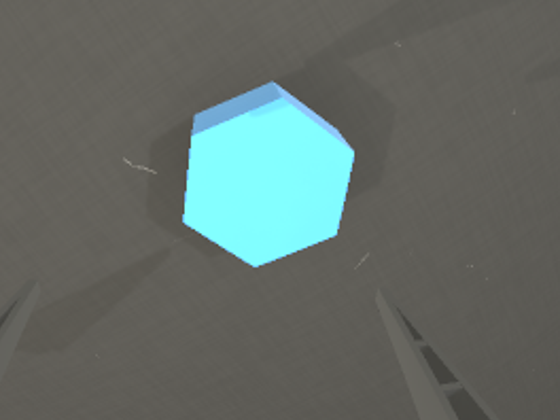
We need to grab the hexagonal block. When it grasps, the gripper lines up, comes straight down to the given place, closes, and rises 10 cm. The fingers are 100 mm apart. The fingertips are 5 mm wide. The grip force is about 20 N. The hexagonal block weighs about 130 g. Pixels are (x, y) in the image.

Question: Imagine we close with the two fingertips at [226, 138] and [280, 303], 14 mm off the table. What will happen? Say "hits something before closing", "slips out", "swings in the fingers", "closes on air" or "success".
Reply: hits something before closing
